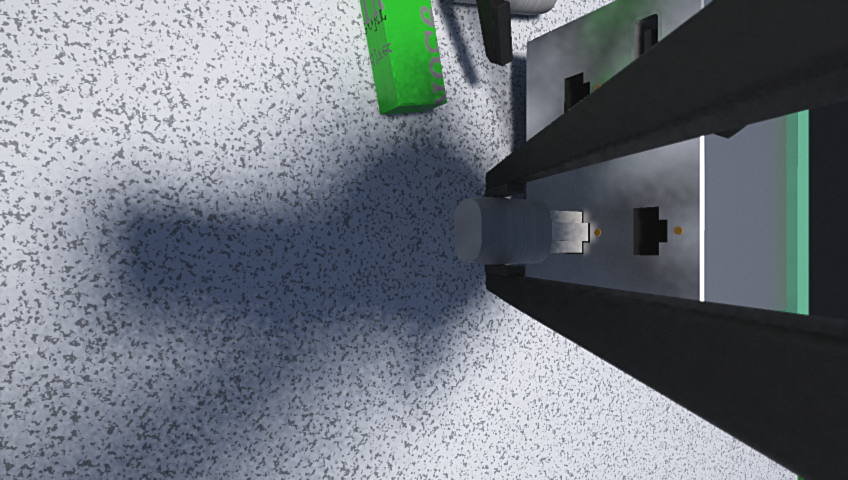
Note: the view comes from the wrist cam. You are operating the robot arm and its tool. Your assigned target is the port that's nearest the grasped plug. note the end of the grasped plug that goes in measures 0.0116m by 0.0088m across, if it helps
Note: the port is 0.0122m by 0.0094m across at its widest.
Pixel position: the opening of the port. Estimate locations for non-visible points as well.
(573, 233)

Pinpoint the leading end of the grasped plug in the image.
(573, 232)

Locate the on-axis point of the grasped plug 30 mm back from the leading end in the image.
(494, 230)

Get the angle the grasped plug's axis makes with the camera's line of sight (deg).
40.7°

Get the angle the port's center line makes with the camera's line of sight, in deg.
40.7°

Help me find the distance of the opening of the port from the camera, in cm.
15.3 cm

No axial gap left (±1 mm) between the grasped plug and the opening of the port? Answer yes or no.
Yes

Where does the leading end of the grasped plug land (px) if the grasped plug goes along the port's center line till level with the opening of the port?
(573, 232)

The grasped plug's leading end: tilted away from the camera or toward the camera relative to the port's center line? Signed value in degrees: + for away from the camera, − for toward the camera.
0.0

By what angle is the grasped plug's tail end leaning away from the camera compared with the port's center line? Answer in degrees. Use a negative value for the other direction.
0.0
